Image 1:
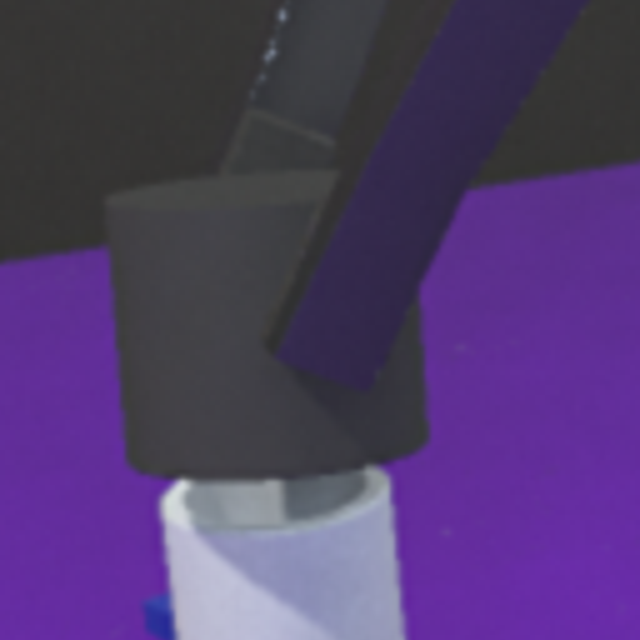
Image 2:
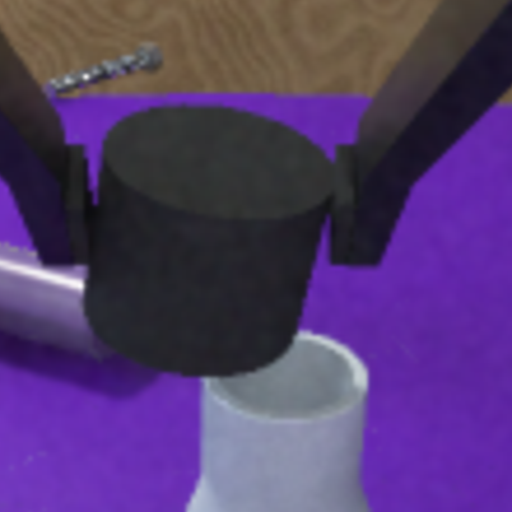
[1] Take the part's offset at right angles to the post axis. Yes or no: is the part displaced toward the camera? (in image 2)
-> No
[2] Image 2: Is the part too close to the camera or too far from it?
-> Too far
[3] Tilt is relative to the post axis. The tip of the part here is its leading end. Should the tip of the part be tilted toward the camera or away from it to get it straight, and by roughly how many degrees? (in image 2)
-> Toward the camera, 3°
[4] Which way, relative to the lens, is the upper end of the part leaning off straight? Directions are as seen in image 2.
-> Toward the lens
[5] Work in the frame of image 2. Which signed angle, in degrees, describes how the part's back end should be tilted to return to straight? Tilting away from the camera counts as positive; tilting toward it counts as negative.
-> +3°
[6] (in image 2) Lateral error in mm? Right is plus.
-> -13.2 mm
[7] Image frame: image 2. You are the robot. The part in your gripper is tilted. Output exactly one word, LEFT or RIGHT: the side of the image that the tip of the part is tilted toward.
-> LEFT
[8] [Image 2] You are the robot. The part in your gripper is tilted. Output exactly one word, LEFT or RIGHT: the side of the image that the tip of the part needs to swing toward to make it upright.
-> RIGHT
